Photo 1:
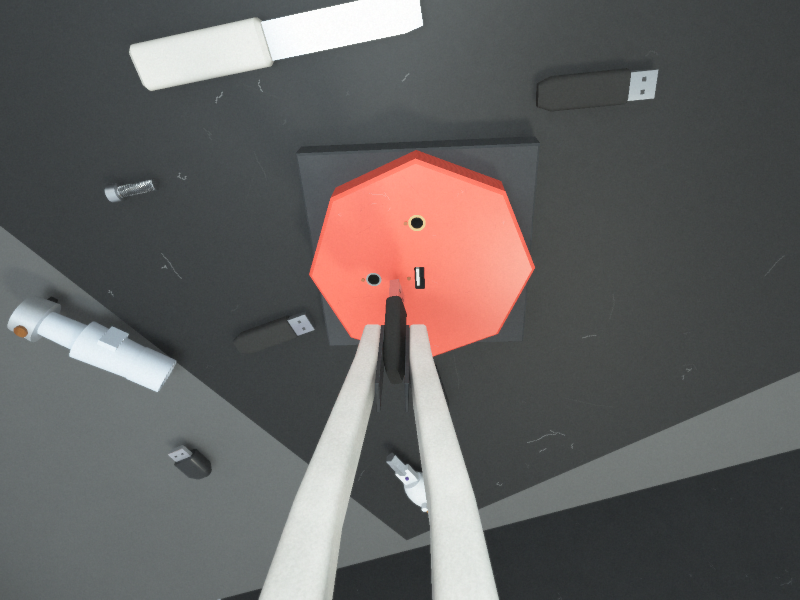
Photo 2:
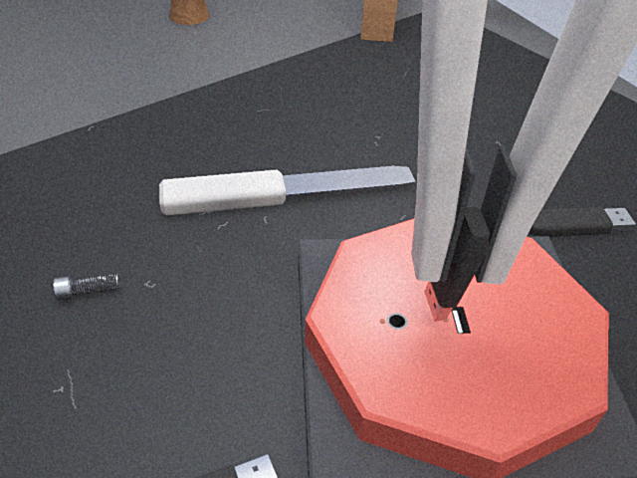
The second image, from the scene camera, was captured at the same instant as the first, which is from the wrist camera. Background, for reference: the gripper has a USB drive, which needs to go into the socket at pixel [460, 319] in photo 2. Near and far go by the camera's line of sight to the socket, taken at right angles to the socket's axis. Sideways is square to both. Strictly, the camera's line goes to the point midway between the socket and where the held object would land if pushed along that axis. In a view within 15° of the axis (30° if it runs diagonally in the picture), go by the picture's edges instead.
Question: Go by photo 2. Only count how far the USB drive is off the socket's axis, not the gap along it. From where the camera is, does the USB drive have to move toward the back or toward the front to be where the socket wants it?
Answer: back
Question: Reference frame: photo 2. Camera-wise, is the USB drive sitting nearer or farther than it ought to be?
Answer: nearer
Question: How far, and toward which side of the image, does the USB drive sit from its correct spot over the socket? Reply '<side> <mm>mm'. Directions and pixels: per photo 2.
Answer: left 10mm
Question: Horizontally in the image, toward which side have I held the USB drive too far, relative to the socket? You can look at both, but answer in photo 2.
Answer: The left.
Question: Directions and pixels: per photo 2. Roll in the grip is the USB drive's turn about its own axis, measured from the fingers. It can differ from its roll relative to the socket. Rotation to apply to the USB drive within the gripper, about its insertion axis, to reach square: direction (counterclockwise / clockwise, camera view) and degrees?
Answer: clockwise, 12.9°
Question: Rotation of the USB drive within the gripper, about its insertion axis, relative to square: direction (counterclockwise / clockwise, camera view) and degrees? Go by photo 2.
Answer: counterclockwise, 12.9°
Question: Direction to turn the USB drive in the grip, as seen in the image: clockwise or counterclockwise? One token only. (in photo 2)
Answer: clockwise
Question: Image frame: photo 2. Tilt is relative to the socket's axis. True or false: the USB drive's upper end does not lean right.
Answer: false
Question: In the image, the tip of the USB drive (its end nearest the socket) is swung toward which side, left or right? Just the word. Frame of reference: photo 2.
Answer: left
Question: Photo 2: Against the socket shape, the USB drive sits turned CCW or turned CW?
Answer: CCW
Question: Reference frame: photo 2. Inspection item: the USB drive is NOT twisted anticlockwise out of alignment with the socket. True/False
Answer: False
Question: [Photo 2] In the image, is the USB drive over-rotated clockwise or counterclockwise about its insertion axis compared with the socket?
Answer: counterclockwise
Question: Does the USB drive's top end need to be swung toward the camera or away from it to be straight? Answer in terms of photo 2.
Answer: The top end needs to be swung away from the camera.
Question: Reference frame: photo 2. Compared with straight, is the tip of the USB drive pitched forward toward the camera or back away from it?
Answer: The tip is pitched back away from the camera.
